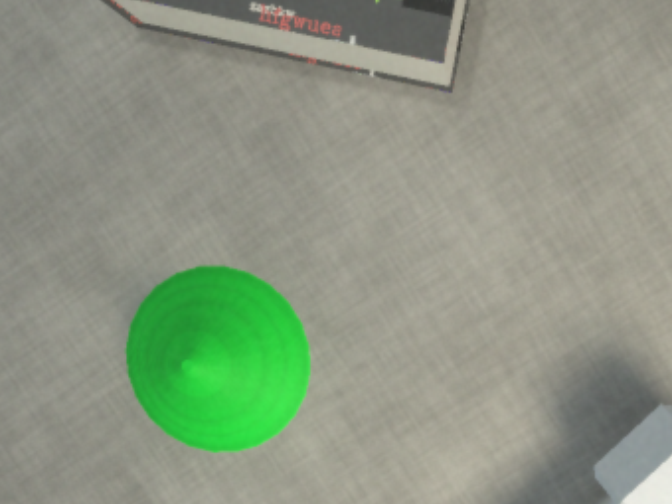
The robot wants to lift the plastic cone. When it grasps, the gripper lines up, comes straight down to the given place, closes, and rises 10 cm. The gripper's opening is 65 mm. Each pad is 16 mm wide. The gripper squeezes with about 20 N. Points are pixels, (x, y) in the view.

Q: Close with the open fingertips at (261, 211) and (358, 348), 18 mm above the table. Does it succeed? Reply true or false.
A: false
